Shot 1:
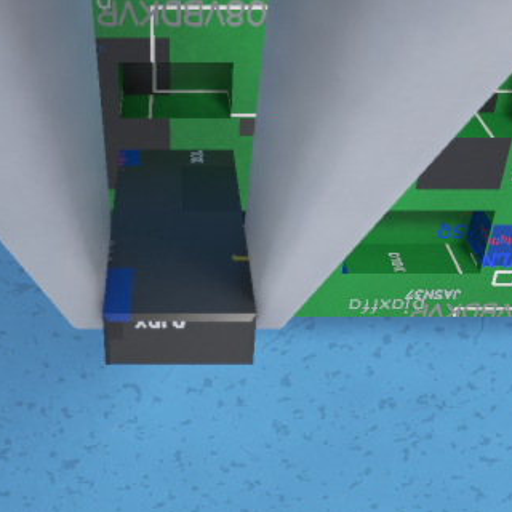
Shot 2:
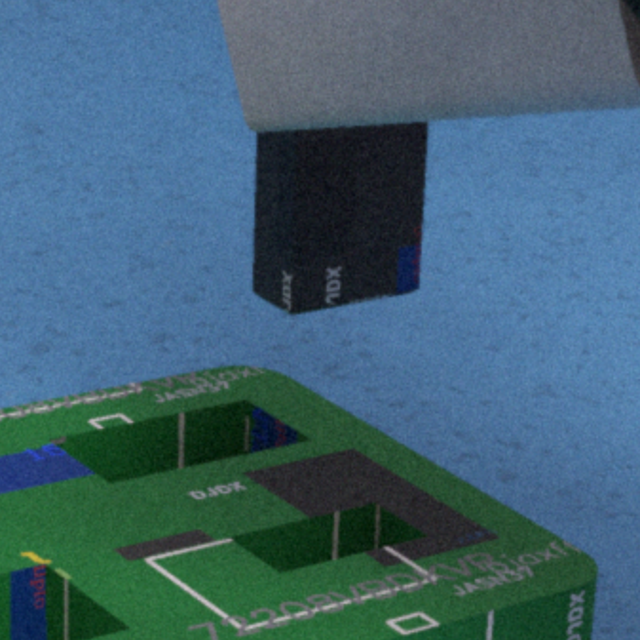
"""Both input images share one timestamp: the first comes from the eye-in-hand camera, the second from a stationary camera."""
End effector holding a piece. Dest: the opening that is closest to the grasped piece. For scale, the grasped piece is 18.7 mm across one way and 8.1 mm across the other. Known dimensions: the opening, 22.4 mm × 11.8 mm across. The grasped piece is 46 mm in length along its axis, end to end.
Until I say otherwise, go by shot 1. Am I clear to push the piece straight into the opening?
Yes. It's lined up and straight, so push it straight in.
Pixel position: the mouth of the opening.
(175, 91)
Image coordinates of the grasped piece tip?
(176, 169)
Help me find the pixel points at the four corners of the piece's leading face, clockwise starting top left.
(123, 151), (228, 151), (226, 187), (125, 187)
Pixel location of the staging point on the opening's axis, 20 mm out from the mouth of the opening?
(175, 135)
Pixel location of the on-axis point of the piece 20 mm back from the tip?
(177, 232)
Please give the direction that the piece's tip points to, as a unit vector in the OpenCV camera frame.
[-0.01, -0.57, 0.82]
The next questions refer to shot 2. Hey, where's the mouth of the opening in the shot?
(329, 536)
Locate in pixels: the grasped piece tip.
(336, 295)
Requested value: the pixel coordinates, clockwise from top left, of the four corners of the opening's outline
(228, 537), (375, 502), (428, 536), (280, 573)
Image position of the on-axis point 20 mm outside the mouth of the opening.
(336, 387)
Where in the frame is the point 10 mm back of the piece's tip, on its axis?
(339, 215)
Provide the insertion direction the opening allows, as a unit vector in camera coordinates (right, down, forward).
[-0.08, 0.89, 0.44]
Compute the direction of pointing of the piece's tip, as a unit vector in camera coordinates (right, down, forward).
[-0.08, 0.89, 0.45]
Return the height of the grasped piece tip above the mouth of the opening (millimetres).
32
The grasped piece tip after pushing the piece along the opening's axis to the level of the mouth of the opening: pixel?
(325, 534)
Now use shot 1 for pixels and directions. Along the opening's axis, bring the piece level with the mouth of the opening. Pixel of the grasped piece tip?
(175, 95)
